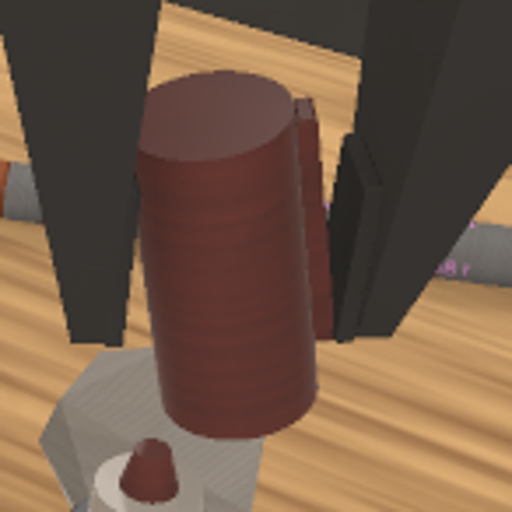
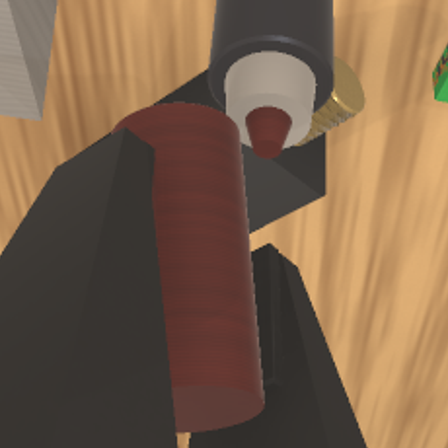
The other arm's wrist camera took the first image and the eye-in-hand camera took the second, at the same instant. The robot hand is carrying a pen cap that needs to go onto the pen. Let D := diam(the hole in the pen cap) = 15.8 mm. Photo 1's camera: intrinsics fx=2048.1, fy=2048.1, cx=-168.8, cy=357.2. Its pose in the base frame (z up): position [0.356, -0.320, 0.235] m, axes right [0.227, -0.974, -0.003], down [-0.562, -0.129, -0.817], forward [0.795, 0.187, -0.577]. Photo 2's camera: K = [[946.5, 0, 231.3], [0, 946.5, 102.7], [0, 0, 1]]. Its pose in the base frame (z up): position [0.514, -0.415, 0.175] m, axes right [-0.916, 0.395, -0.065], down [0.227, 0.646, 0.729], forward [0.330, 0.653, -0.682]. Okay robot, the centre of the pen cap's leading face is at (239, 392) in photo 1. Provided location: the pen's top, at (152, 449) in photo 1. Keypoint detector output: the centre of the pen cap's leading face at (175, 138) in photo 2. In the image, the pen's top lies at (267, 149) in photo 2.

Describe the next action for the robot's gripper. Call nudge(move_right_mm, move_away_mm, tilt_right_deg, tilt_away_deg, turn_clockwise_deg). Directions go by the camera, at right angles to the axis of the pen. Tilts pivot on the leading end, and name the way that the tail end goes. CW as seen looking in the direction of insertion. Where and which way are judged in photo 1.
nudge(-9.6, -10.9, 11, 4, 0)
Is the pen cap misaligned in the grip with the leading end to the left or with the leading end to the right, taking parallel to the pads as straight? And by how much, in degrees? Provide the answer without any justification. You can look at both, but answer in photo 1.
right, 12°
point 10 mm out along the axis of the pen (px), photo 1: (160, 383)
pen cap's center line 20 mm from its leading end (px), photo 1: (224, 262)
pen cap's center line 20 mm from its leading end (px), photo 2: (180, 260)
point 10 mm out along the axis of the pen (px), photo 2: (264, 200)
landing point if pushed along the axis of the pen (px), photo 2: (177, 126)
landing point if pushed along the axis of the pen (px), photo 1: (236, 407)
